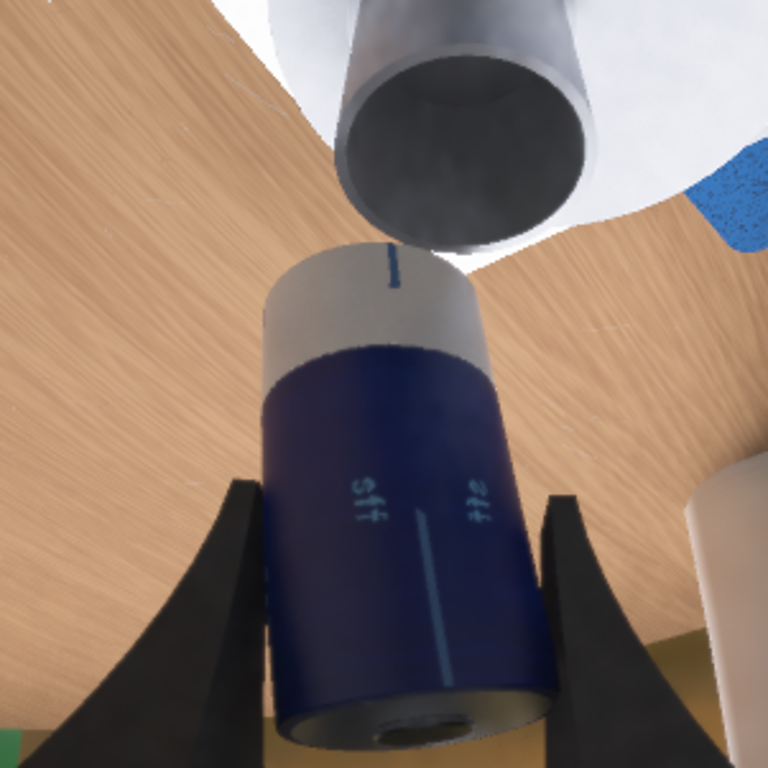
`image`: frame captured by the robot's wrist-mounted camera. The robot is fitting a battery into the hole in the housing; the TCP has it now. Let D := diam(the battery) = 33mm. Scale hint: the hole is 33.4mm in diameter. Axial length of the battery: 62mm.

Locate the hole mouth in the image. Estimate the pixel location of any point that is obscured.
(466, 159)
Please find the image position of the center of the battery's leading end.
(371, 317)
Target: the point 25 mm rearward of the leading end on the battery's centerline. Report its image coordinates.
(385, 460)
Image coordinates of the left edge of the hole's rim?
(346, 155)
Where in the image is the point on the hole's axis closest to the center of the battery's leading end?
(467, 193)
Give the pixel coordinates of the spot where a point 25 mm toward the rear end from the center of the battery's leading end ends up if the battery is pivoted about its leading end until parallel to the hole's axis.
(364, 458)
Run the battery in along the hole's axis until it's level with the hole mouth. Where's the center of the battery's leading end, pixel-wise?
(373, 282)
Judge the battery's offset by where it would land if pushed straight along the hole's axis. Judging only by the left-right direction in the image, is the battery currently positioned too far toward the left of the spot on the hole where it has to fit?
Yes
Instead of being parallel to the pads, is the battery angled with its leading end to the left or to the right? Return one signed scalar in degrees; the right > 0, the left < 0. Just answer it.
-9
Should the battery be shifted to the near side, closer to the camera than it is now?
Yes
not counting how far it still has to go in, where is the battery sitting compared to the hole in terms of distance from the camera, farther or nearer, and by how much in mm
farther, 24.9 mm
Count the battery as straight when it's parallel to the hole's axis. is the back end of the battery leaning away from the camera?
yes
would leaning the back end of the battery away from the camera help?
no
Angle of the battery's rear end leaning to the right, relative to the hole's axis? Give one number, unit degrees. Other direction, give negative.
+6
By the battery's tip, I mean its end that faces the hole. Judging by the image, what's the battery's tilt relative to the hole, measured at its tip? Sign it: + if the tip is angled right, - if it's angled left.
-6°
